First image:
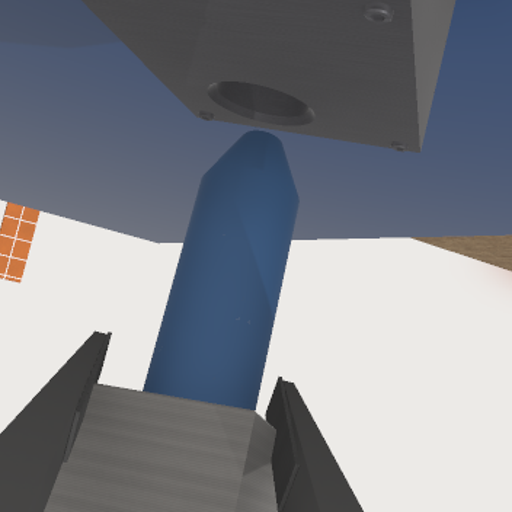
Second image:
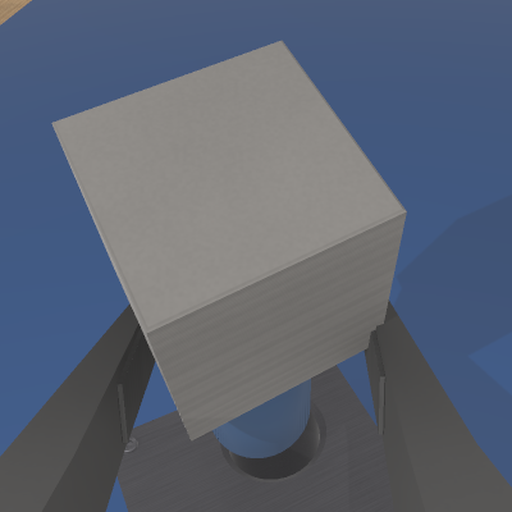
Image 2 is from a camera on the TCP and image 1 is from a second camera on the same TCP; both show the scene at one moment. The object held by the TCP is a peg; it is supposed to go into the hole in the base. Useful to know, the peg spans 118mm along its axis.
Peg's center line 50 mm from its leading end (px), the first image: (219, 318)
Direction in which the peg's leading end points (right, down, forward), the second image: [-0.04, 0.57, 0.82]
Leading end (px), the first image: (262, 142)
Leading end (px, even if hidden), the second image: (262, 425)

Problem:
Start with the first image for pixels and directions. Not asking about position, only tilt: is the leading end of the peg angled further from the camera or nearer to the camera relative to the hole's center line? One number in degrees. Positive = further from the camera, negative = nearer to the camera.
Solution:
+17

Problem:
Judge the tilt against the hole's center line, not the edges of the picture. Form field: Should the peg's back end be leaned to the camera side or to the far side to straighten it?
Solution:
The back end should be leaned 17° to the far side.
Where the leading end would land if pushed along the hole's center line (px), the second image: (264, 449)
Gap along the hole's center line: 11.3 mm

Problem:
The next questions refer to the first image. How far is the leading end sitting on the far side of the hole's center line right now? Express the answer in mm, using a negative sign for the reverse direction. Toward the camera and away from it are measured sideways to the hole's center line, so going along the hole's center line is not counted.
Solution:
-4.8
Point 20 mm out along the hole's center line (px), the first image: (243, 175)
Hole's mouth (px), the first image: (260, 105)
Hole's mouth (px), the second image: (273, 433)

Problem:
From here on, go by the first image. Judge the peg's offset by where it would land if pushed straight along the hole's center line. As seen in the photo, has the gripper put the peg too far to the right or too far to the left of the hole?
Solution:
It has put it too far to the right.

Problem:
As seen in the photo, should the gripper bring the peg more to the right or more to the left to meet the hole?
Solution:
It should bring it more to the left.
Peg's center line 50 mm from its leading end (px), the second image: (251, 353)
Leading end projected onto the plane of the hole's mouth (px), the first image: (272, 102)
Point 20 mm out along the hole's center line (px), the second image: (269, 389)
